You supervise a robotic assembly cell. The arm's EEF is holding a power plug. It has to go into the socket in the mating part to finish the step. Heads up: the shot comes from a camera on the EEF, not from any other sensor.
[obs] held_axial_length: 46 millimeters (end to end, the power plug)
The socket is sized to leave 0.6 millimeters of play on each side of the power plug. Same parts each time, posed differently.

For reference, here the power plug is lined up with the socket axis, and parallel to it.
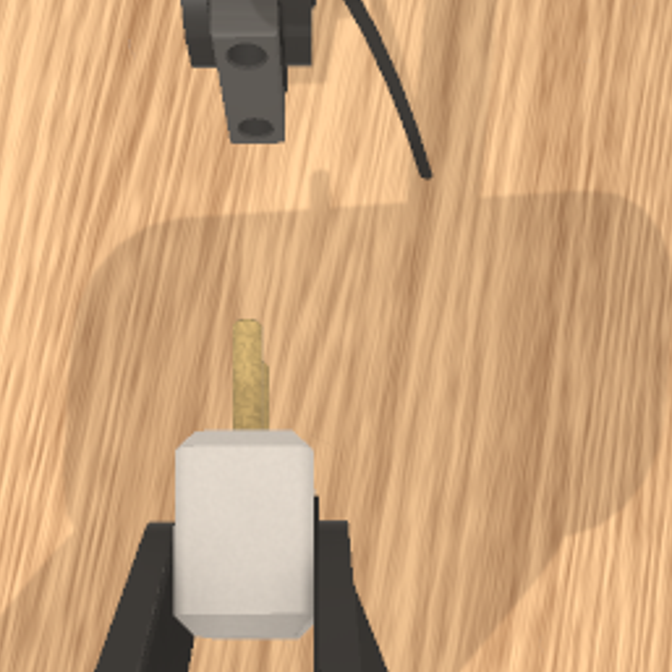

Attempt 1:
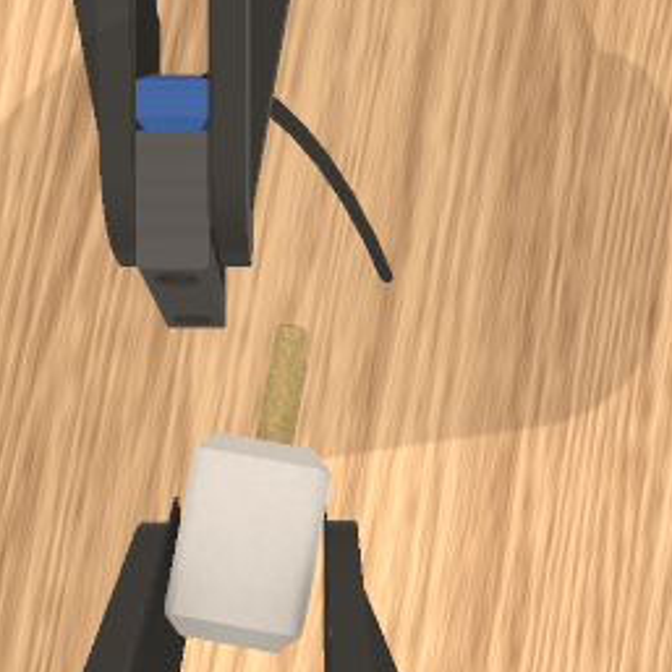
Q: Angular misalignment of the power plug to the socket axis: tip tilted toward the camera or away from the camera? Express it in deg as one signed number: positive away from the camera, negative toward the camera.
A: -1
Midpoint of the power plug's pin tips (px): (294, 344)
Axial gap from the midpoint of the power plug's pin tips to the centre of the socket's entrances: 6 mm

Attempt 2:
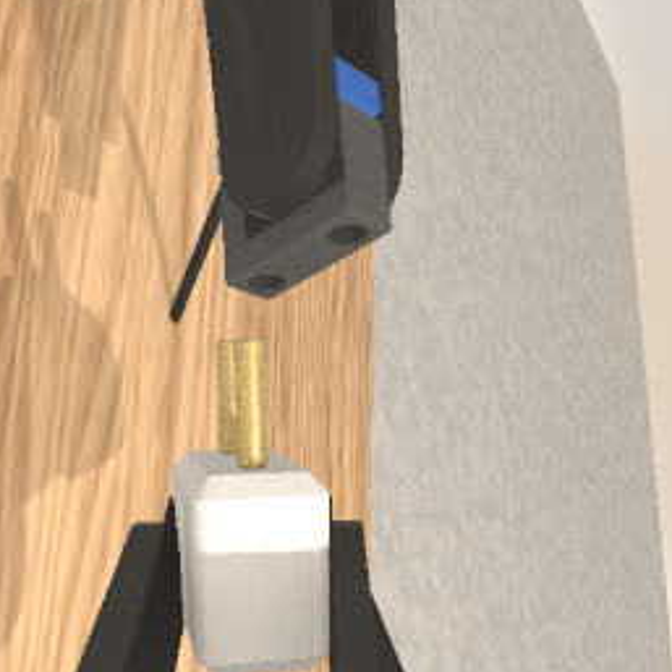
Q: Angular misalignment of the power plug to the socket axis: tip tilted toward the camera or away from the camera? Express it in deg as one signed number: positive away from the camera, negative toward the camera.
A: -23
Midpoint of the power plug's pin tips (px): (238, 339)
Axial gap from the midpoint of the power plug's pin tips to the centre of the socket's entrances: 18 mm

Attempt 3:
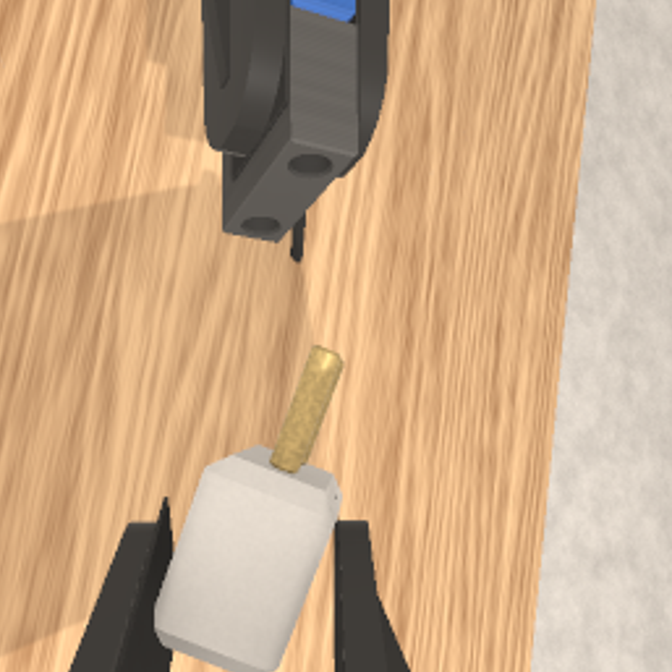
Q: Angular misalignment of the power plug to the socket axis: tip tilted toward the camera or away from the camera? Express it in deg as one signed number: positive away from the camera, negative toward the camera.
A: -17
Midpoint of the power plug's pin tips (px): (330, 353)
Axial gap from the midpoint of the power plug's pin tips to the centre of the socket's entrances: 22 mm
